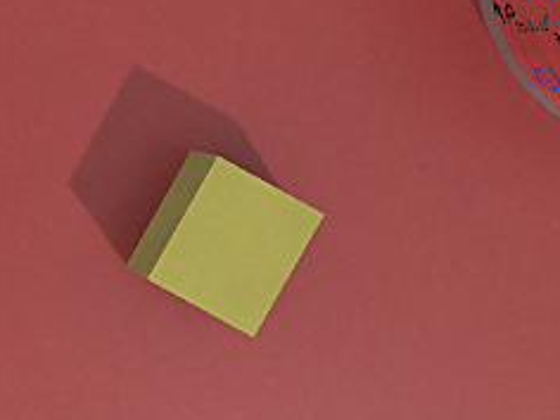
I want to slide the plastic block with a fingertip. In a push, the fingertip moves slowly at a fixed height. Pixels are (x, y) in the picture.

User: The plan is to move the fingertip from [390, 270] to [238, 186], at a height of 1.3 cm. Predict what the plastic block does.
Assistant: It slides, and turns counterclockwise by about 50° (seen from above).
